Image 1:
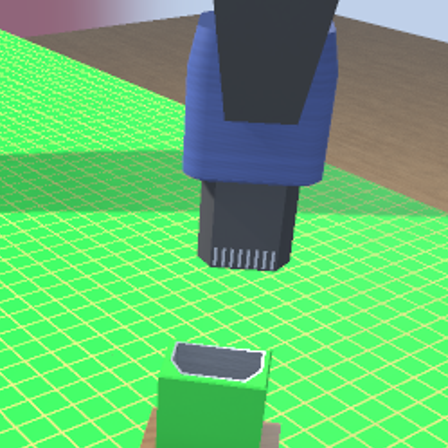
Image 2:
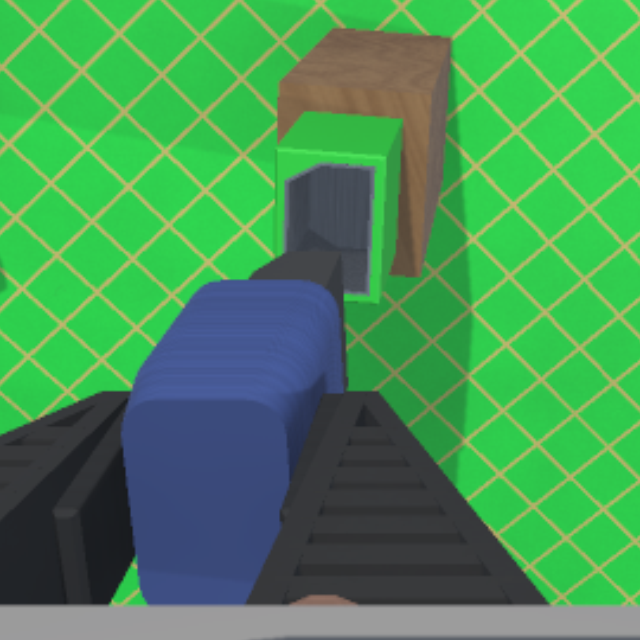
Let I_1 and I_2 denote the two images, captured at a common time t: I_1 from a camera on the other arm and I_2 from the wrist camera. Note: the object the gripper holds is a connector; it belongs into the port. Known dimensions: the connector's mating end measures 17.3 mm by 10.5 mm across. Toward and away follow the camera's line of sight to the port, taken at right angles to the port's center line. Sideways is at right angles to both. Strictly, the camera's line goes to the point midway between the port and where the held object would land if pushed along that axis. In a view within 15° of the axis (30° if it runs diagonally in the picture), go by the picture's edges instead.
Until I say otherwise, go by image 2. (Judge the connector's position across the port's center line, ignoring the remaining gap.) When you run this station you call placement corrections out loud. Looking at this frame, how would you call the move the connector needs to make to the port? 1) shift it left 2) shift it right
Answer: 1

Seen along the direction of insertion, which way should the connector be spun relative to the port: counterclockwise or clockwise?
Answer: It should be spun clockwise.

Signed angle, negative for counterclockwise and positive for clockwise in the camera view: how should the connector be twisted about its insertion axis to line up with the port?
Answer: 5°

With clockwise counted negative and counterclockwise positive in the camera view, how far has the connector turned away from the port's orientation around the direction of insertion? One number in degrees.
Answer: +5°

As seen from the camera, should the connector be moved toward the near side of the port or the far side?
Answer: near

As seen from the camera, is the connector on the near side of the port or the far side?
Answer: far
